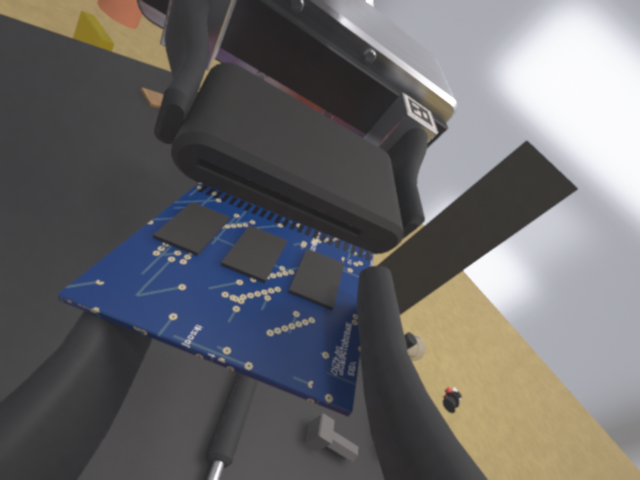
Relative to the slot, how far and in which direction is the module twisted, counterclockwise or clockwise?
It's twisted 15.3° counterclockwise.
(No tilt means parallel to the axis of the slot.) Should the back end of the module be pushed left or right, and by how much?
Right, 13.4°
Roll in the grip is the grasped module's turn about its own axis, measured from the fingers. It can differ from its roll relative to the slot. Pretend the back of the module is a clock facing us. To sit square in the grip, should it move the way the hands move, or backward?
It should move backward, 19.0°.
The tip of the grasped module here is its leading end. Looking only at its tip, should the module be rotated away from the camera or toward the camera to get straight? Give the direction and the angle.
Toward the camera, 16.0°
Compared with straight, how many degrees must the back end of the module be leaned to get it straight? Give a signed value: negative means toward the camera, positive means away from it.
+16.0°
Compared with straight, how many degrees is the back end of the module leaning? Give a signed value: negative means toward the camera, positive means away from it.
-16.0°
